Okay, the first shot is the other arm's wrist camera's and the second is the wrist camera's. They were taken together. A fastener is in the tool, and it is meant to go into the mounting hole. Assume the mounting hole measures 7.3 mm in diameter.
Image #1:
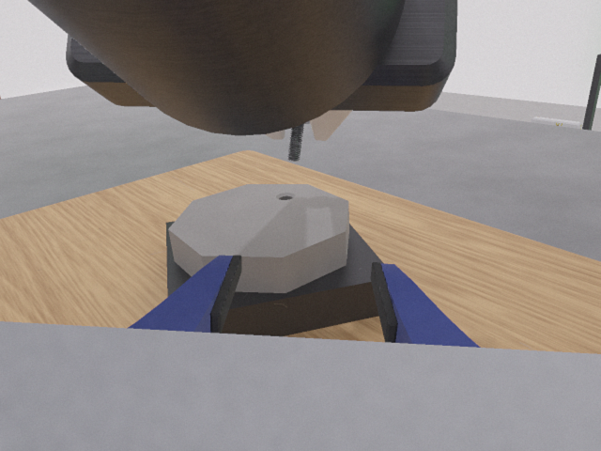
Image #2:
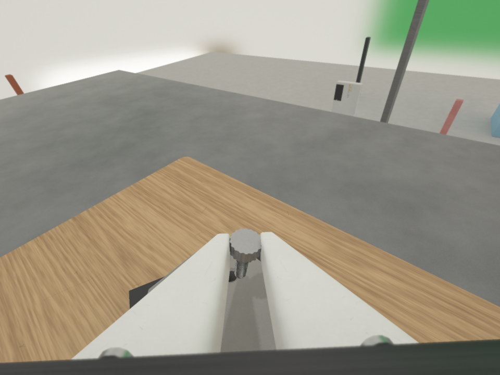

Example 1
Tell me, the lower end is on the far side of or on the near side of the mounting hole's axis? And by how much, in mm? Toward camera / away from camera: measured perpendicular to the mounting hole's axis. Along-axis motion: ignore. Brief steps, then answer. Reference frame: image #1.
Image #1: lower end at (293, 159), mounting hole at (285, 196)
Image #2: lower end at (240, 273), mounting hole at (230, 275)
Let g be the gap along the axis, d the offset away from image #1's camera, and s the offset to the right in image #1
s ≈ 5.0 mm
In image #1 it looks 16.7 mm out along the axis: 0.93 g + 0.38 d = 16.7
In image #2 it looks -0.3 mm out along the axis: 0.52 g + 0.86 d - 0.02 s = -0.3
Solving: g = 24.0 mm, d = -14.7 mm
Answer: 14.7 mm to the near side
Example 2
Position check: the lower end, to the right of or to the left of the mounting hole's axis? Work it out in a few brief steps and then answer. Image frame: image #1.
Lower end at (293, 159), mounting hole at (285, 196)
Gap along the axis ≈ 23.9 mm
Pushed straight in, it lands at (296, 206)
Its miss has a component of 10.0 px right
Scale that way ≈ 2.0 px/mm
Offset = 10.0 / 2.0 = 5.0 mm
Answer: Right
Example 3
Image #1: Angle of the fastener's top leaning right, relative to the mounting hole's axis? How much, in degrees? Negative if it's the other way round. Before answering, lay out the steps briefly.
Lower end at (293, 159)
10 mm back along its center line: (296, 138)
If it were straight, that would be at (292, 138)
The difference has a component of 4.1 px right
At about 2.2 px/mm, that's 4.1 / 2.2 = 1.9 mm
Its top leans asin(1.9 / 10) = 11° that way, so its lower end points left
Answer: 11
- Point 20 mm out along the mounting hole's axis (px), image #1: (282, 158)
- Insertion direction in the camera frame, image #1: [0.05, 0.90, 0.43]
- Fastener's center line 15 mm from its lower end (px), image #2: (243, 254)
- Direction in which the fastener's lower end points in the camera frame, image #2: [-0.13, 0.80, 0.59]
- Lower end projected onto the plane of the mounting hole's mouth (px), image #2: (243, 296)
